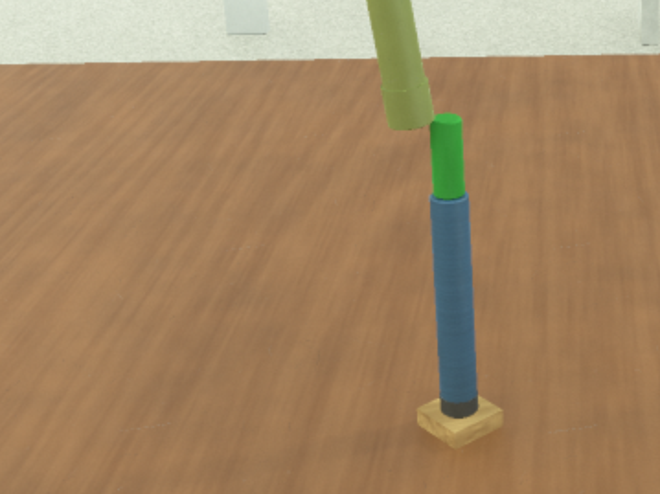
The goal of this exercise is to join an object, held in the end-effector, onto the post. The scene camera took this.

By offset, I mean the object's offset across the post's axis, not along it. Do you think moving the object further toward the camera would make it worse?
Yes
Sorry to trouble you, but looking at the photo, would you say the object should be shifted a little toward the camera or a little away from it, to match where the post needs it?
away
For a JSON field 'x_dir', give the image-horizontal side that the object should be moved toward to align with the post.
right
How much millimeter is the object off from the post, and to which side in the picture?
12 mm to the left
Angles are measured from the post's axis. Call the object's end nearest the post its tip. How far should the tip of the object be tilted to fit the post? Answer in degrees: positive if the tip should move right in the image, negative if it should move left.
-7°
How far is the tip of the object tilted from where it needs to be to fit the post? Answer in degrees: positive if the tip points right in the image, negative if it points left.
+7°
